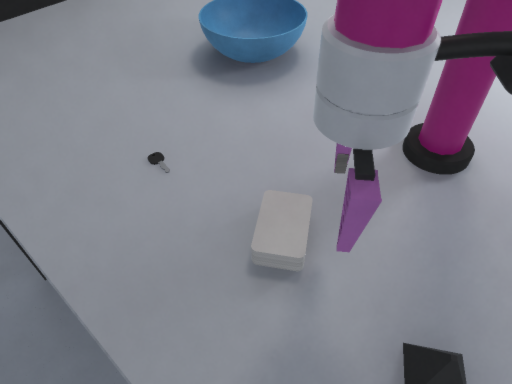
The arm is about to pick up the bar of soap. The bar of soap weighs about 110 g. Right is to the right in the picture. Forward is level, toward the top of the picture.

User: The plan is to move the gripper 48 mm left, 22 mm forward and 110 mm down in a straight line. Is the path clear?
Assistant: No
